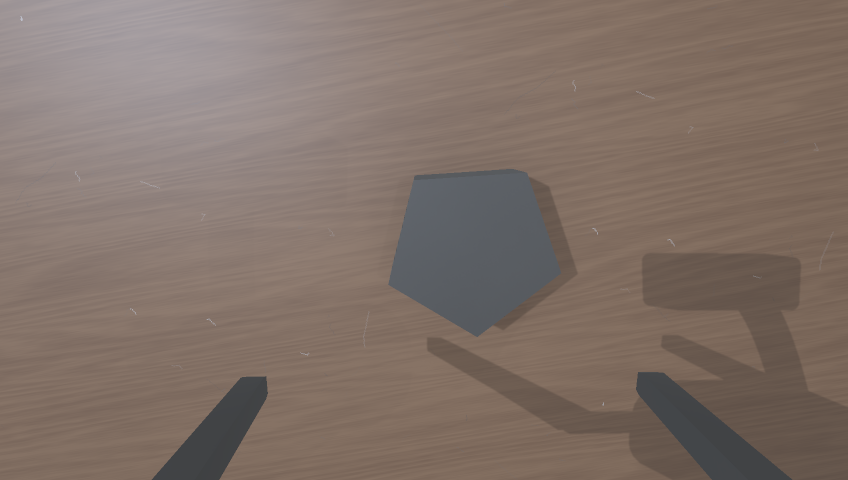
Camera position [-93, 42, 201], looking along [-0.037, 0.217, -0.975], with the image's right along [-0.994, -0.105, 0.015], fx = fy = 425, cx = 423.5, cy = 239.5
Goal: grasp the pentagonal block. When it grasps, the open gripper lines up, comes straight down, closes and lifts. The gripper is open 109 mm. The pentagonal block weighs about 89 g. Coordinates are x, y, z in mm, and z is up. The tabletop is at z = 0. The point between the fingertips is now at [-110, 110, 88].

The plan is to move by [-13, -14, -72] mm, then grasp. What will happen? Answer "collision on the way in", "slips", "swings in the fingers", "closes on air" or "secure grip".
secure grip

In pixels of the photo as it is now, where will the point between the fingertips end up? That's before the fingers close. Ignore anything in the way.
[472, 269]

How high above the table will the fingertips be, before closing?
16 mm

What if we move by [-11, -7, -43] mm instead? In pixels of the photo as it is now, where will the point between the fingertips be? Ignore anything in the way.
[475, 308]

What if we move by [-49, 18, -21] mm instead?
[577, 407]

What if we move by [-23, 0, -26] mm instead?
[511, 348]

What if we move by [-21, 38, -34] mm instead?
[487, 426]
